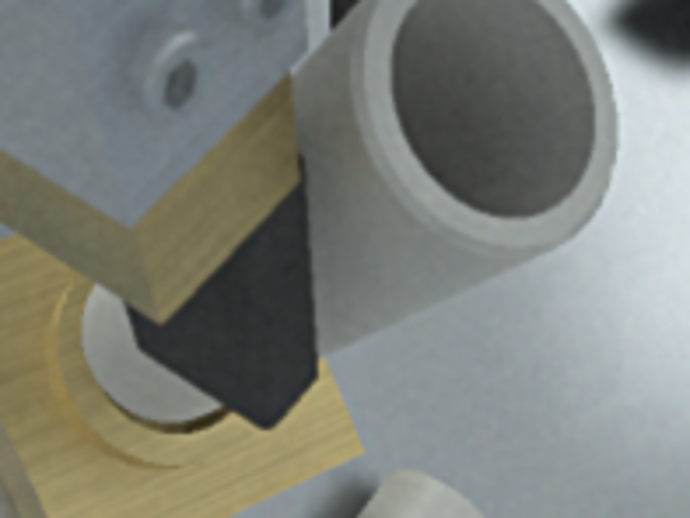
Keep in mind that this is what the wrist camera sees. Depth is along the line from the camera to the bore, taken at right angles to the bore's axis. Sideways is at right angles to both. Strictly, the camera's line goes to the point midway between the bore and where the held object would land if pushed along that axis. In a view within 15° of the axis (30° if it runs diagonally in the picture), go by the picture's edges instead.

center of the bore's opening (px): [174, 350]
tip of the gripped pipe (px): [166, 338]
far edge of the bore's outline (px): [241, 309]
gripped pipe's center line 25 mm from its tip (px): [228, 292]
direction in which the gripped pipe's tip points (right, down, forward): [-0.44, 0.05, 0.89]
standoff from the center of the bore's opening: 0.9 mm
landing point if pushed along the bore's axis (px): [164, 339]
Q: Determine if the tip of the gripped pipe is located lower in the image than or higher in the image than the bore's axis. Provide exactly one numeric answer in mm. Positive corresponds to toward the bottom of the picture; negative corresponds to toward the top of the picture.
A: -1.9
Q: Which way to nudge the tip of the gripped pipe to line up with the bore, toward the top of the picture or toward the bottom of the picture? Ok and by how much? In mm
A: 1.9 mm down
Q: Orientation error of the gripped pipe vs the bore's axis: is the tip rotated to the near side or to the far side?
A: near side
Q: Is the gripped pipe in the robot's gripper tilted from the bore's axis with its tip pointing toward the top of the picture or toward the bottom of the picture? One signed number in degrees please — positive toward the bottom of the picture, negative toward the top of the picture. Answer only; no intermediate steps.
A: 1.2
